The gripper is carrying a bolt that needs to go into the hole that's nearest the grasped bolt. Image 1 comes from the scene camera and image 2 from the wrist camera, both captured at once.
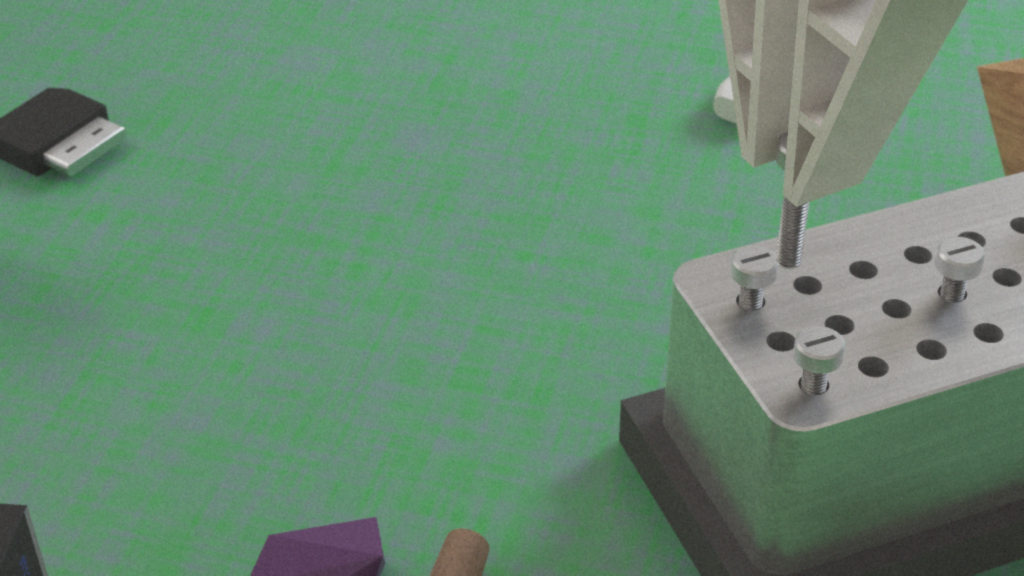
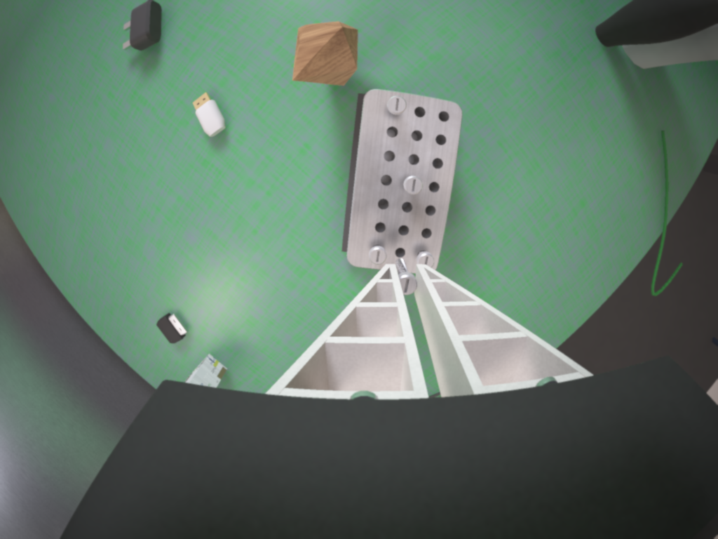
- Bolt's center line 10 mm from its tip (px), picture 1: (793, 221)
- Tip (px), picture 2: (400, 262)
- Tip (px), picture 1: (788, 261)
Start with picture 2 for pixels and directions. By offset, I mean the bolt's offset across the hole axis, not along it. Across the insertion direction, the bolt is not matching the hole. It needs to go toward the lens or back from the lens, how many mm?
Back from the lens, 1.5 mm.
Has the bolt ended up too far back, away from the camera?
No
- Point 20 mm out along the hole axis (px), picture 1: (791, 265)
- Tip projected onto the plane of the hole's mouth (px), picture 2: (396, 251)
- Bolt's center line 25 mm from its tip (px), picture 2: (405, 282)
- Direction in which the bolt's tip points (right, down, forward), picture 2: [0.03, -0.37, 0.93]
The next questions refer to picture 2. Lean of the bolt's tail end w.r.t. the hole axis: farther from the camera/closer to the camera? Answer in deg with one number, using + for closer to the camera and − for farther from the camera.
0
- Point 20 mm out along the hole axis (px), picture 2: (404, 264)
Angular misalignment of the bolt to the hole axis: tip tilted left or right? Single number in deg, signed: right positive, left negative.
0
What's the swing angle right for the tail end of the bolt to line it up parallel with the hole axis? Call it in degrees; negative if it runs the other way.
0
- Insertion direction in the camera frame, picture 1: [0.01, 0.75, 0.66]
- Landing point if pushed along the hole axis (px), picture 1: (779, 334)
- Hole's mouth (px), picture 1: (781, 341)
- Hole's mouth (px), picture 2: (400, 252)
